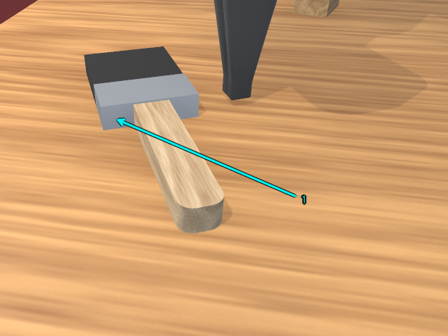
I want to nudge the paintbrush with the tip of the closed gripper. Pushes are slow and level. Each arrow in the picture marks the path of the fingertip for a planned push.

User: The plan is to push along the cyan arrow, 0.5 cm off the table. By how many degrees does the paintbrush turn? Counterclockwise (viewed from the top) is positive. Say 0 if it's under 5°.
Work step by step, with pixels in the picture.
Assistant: The push goes from (294, 195) to (118, 119).
In the picture, it goes mostly left.
The center of mass is at (147, 104).
The push's line passes below the center of mass.
Pushing left, below the center of mass, turns it clockwise.
Answer: -30
